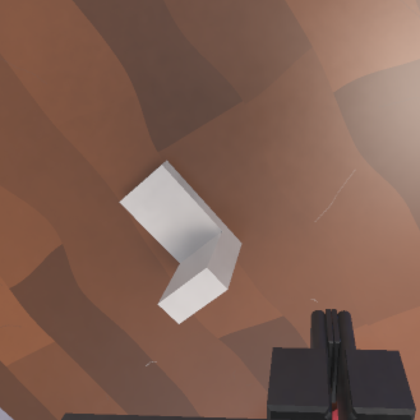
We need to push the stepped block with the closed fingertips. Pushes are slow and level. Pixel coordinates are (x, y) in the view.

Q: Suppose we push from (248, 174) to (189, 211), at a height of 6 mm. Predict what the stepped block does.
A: It slides, and turns counterclockwise by about 30° (seen from above).

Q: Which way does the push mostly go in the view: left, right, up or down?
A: left
